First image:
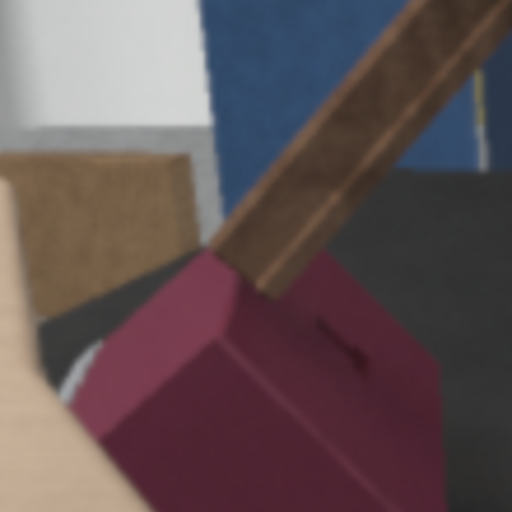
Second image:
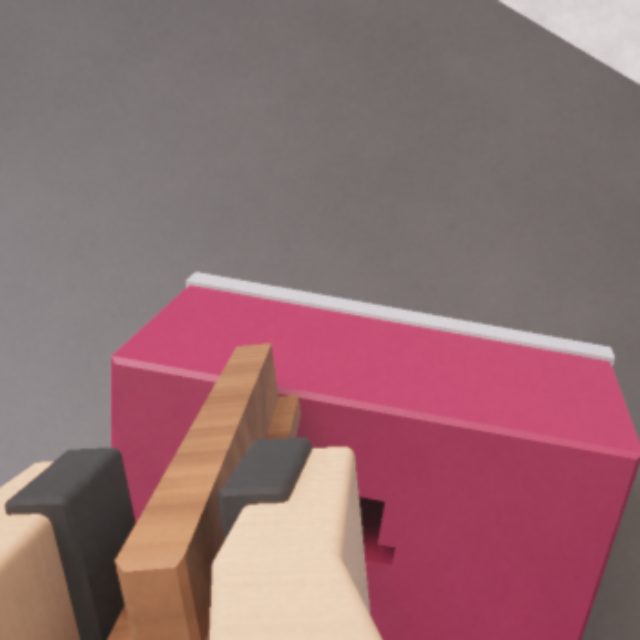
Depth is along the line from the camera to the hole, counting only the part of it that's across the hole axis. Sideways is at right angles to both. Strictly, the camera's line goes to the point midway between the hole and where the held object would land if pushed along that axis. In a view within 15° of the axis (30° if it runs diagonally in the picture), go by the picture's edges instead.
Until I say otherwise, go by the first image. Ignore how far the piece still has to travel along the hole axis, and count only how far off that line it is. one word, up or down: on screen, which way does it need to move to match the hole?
down

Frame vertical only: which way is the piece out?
Toward the top

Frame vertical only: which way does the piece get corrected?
Toward the bottom

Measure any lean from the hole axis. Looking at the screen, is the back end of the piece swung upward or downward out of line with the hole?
upward

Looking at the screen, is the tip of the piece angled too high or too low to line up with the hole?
Too low

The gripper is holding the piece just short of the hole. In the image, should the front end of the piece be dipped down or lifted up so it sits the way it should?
up

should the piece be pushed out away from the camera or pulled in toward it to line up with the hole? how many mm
pushed out away from the camera, 28.1 mm

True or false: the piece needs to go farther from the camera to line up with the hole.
True

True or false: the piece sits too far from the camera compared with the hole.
False

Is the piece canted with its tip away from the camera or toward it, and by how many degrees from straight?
Tip toward the camera, 5°
